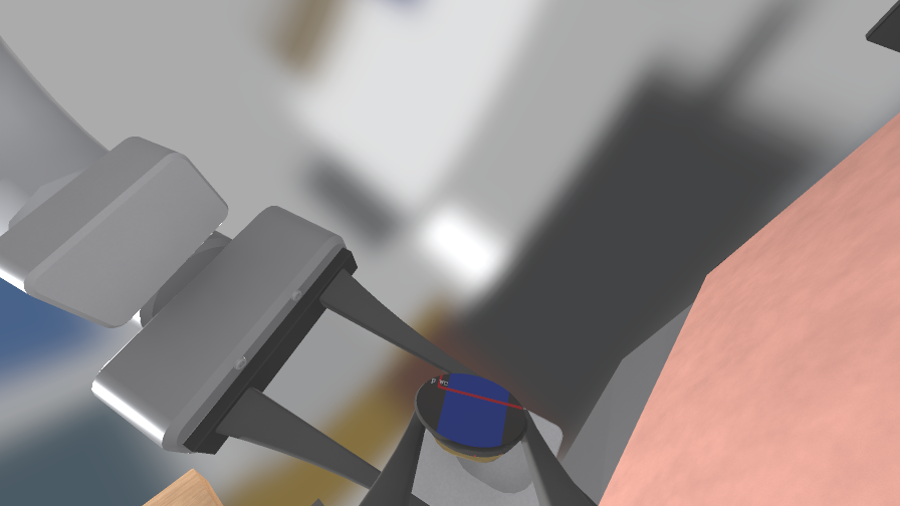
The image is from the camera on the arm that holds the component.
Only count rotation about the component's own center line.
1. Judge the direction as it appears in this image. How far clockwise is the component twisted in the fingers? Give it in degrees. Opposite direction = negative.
15
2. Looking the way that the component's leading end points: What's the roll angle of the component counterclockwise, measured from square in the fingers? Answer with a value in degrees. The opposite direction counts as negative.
-15
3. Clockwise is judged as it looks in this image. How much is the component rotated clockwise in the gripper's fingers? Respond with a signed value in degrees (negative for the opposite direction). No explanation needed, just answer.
15
